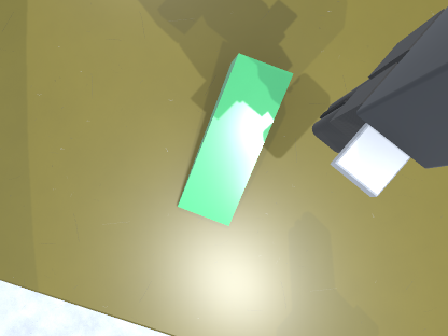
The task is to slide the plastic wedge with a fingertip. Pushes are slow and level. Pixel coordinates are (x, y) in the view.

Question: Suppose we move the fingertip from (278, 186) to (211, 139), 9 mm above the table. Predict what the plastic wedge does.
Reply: It slides, and turns clockwise by about 50° (seen from above).

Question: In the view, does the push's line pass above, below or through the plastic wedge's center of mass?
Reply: Below it

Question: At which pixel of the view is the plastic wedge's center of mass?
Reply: (239, 123)
